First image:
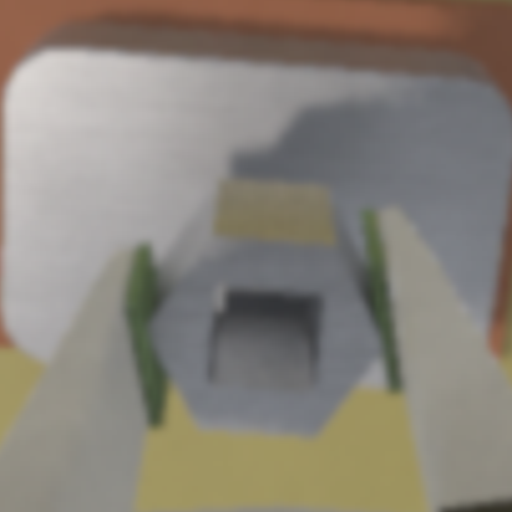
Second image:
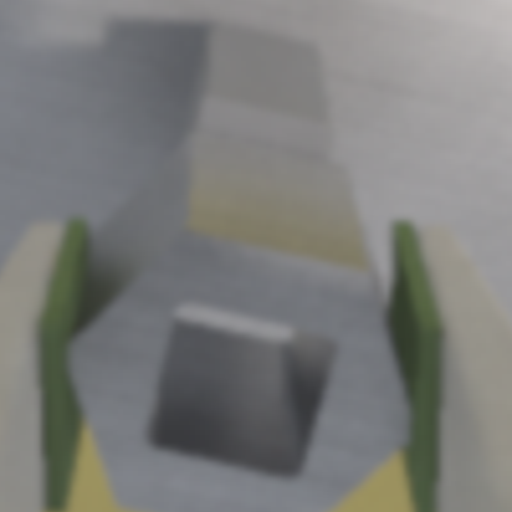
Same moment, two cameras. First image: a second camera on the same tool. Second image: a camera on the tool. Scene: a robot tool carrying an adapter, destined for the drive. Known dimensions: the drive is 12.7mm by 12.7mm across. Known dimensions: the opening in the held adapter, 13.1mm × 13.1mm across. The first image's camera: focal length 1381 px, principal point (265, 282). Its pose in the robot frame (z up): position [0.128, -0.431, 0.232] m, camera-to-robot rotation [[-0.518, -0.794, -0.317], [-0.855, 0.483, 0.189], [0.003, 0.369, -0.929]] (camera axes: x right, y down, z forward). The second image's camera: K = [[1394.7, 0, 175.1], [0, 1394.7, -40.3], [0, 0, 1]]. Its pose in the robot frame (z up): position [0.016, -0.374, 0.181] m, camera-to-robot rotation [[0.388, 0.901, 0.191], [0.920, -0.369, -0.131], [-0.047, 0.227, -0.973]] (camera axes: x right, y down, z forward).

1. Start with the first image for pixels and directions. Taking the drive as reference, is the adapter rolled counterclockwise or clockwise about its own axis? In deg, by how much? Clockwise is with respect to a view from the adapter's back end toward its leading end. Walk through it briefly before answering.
Across its leading end, its midline runs from (164, 263) to (365, 278)
Matched to the drive, that would run from (164, 263) to (365, 278)
So it's rolled about 0°
=> 0°

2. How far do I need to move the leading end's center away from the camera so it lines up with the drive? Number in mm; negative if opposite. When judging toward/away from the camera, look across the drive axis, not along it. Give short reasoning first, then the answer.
The first image: leading end at (265, 270), drive at (266, 334)
The second image: leading end at (239, 267), drive at (254, 173)
Let g be the gap along the axis, d the offset away from the first image's camera, and s the offset to the right in the first image
s ≈ 0.0 mm
In the first image it looks -8.6 mm out along the axis: 0.4 g + 0.91 d = -8.6
In the second image it looks 8.9 mm out along the axis: 0.37 g - 0.92 d - 0.16 s = 8.9
Solving: g = 0.3 mm, d = -9.6 mm
=> +9.6
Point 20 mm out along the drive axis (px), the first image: (266, 400)
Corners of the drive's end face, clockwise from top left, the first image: (223, 288), (316, 295), (307, 380), (217, 373)
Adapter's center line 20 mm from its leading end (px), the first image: (265, 330)
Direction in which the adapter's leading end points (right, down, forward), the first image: [0.00, -0.37, 0.93]
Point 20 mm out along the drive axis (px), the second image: (256, 267)
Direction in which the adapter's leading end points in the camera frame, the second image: [0.04, -0.23, 0.97]
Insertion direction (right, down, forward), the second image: [0.05, -0.23, 0.97]
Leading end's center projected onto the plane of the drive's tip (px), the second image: (239, 266)
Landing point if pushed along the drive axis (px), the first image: (265, 269)
